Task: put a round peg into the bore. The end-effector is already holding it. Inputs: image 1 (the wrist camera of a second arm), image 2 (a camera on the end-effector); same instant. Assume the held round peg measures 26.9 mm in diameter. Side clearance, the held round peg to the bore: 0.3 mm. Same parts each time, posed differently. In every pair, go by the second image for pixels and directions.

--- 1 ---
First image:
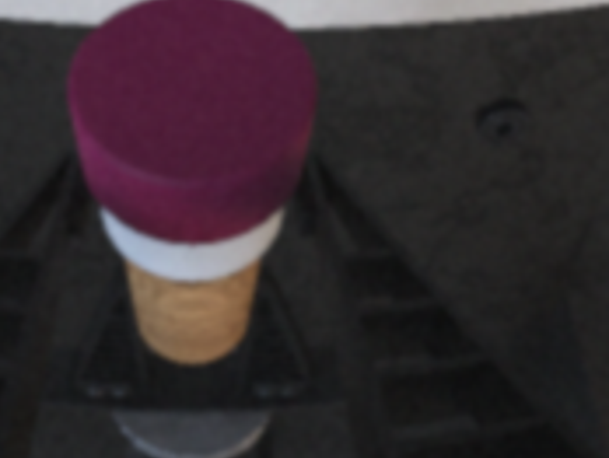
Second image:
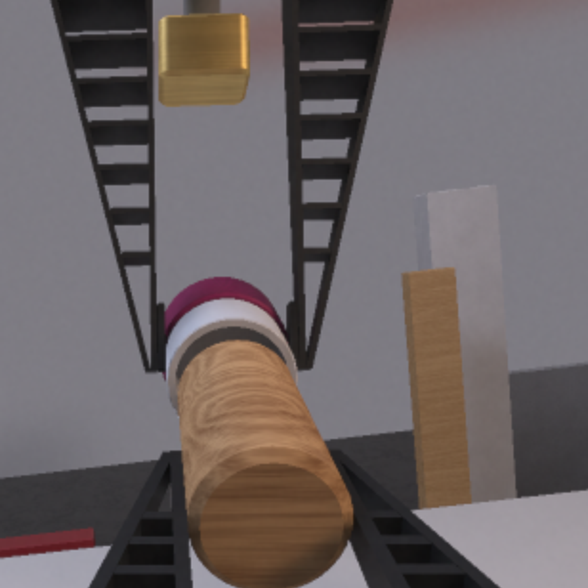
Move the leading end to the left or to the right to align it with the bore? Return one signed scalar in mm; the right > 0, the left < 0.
0.0
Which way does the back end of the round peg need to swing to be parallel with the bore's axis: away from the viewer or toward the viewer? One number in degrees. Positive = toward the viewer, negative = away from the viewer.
0
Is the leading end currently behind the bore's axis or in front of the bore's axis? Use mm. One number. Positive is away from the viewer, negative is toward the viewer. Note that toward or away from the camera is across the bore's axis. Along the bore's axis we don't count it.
0.0
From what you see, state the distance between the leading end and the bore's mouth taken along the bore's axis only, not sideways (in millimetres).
8.6 mm

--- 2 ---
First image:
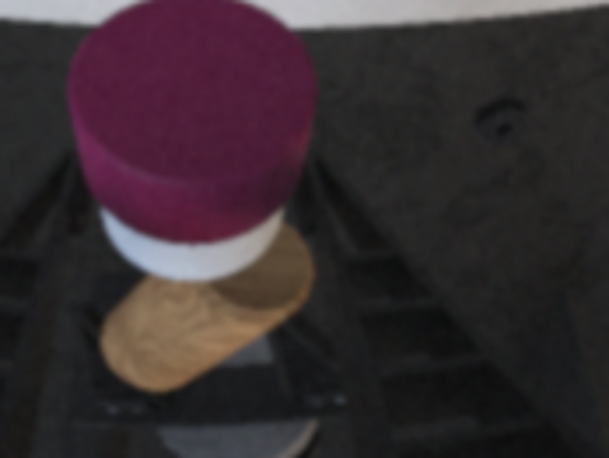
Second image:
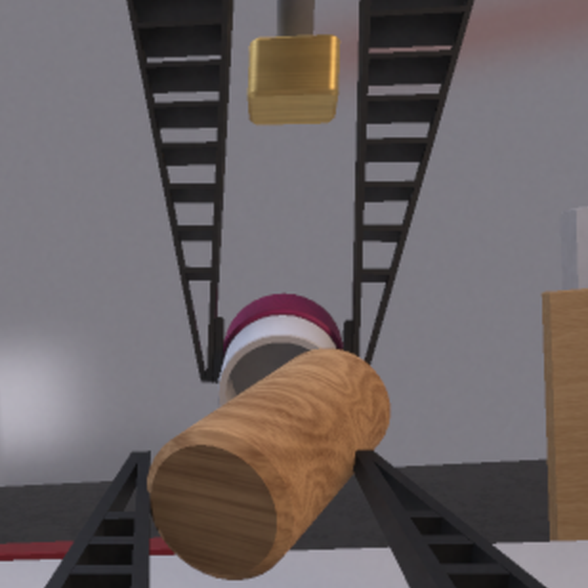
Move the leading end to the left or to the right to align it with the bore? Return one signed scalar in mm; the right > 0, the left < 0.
-12.1
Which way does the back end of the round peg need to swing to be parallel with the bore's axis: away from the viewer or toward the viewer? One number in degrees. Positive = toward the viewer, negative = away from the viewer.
-3
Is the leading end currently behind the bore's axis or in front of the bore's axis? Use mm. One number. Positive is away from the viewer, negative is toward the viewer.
-3.7
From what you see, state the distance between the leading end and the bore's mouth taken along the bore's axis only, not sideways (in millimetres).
18.3 mm

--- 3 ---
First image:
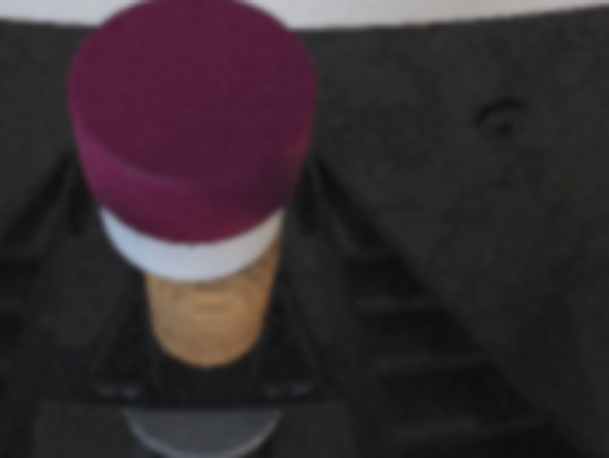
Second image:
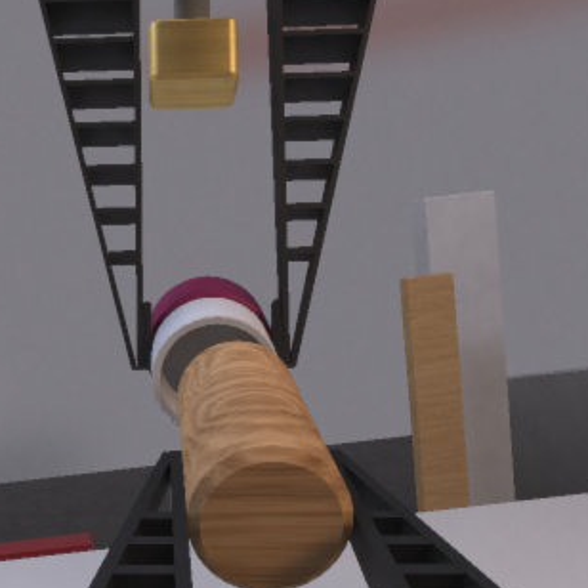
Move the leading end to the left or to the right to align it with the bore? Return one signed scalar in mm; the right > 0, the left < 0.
-3.5
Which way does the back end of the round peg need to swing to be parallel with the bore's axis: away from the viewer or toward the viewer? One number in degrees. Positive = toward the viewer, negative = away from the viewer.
0
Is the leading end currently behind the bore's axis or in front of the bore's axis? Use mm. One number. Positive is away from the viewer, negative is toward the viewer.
1.0
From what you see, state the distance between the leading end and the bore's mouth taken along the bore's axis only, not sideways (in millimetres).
11.6 mm

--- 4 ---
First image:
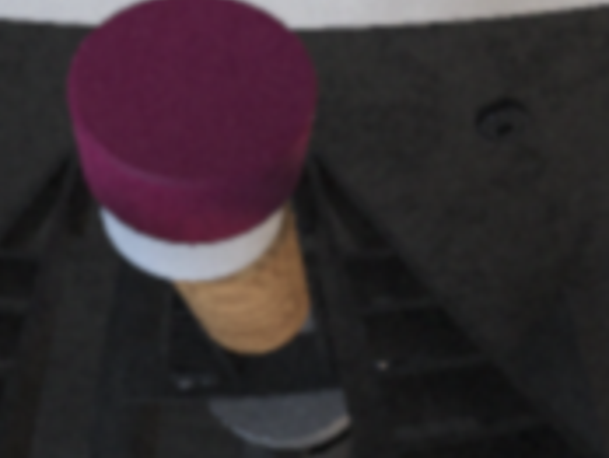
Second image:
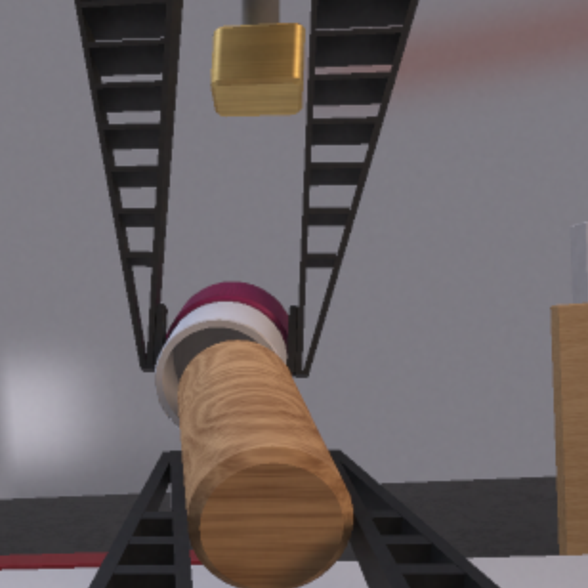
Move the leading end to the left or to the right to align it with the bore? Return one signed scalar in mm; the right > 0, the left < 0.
-4.4
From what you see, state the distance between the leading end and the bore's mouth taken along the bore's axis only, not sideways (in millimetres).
7.0 mm
